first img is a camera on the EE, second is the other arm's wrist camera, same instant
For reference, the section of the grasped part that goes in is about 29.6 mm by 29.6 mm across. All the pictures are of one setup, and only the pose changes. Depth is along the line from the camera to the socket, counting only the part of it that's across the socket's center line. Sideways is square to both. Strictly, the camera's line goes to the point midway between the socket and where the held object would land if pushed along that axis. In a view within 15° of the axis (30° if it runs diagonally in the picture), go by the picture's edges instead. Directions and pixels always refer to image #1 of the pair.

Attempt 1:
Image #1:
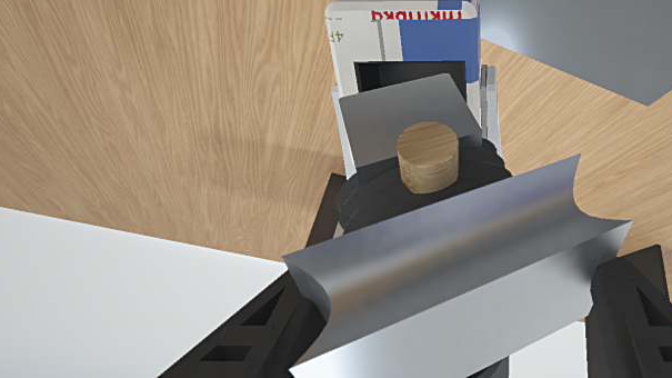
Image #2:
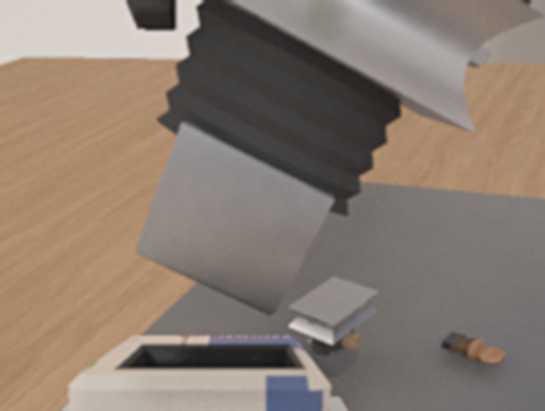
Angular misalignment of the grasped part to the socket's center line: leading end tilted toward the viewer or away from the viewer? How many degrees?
5 degrees toward
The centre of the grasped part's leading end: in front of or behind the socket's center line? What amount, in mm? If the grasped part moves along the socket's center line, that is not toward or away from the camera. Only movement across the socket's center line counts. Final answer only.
5.6 mm in front
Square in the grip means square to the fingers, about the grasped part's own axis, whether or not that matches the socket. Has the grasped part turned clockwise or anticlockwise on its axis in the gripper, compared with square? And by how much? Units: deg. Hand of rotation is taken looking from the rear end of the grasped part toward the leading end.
4 degrees clockwise
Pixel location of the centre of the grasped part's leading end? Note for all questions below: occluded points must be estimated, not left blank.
(399, 121)

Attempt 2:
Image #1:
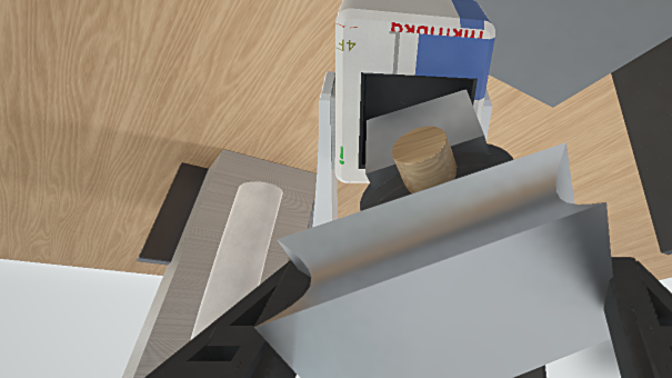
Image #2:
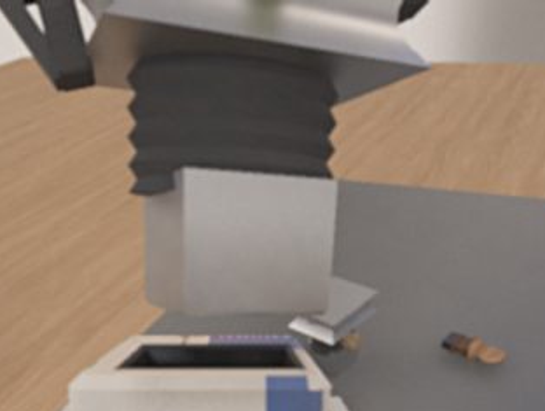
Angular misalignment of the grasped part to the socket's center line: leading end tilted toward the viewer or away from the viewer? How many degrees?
1 degree toward
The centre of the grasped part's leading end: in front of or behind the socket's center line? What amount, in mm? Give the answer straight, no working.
0.6 mm behind
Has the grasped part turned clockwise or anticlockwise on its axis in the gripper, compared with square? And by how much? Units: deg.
12 degrees anticlockwise
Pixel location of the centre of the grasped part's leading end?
(430, 141)

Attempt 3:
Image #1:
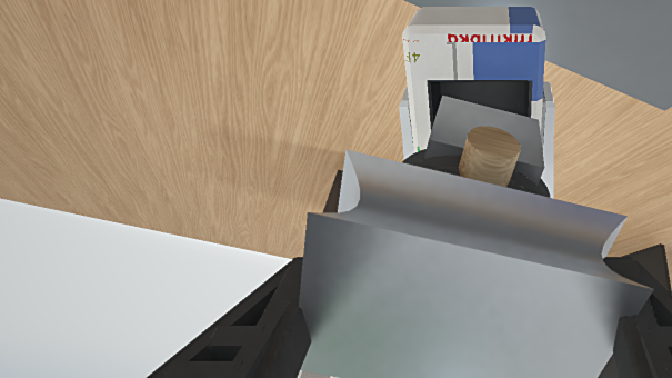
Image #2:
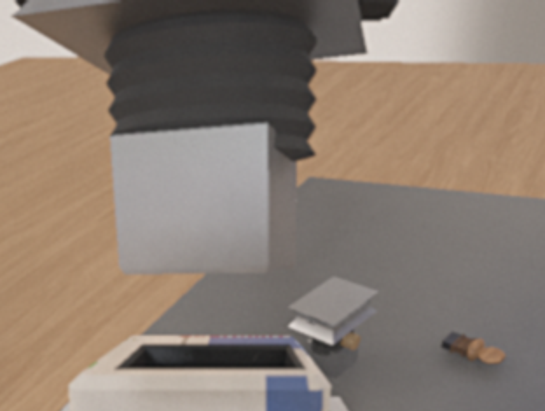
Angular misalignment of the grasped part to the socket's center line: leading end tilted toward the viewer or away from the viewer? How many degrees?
0 degrees
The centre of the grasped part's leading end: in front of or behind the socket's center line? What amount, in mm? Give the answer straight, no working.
3.3 mm in front
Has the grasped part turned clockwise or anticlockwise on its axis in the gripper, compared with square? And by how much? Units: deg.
15 degrees clockwise
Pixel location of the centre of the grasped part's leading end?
(479, 145)
